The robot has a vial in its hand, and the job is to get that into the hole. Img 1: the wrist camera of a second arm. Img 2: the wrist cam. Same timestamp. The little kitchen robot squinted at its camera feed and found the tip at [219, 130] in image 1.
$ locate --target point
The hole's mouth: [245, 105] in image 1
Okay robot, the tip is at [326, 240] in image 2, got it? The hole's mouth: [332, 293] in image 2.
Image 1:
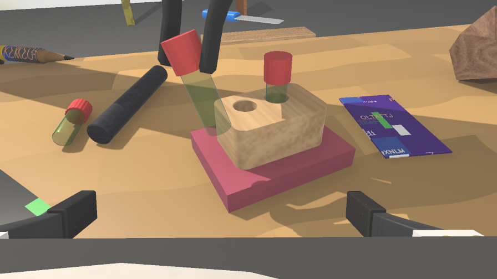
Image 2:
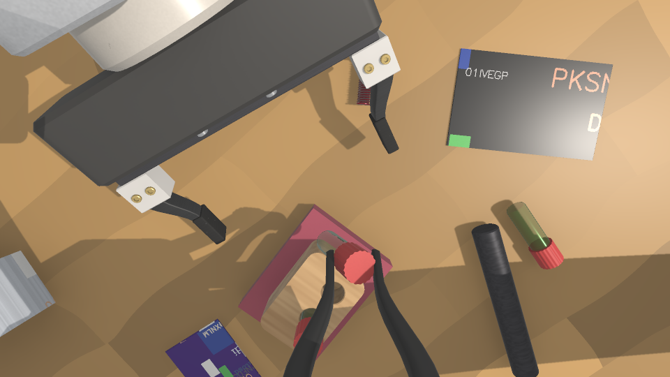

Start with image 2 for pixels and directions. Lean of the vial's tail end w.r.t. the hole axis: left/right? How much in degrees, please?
right, 20°
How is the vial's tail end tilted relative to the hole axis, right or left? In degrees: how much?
right, 20°
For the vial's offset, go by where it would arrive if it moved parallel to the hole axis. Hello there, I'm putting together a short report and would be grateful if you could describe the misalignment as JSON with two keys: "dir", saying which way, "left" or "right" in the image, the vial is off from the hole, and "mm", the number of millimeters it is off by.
{"dir": "left", "mm": 4.0}
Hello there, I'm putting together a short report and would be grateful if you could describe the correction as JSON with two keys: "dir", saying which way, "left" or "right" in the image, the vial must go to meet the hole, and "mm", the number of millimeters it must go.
{"dir": "right", "mm": 4.0}
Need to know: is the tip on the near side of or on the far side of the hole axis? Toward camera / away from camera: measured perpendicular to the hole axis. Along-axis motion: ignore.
near side
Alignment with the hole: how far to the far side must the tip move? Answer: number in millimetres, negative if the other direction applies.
29.0
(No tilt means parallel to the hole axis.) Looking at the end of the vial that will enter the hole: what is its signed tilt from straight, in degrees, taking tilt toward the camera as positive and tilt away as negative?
-2°
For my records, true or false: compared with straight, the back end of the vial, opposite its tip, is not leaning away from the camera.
True
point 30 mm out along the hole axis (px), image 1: [243, 46]
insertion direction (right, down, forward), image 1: [0.01, 0.81, 0.58]
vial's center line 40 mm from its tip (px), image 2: [359, 267]
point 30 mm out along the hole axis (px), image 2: [331, 323]
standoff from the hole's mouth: 2.9 mm
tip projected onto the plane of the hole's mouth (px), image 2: [326, 239]
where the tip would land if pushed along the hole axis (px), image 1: [220, 135]
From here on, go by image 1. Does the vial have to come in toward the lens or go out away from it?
out
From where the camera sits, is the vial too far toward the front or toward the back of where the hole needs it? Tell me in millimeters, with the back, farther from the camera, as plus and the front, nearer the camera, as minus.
-26.5 mm
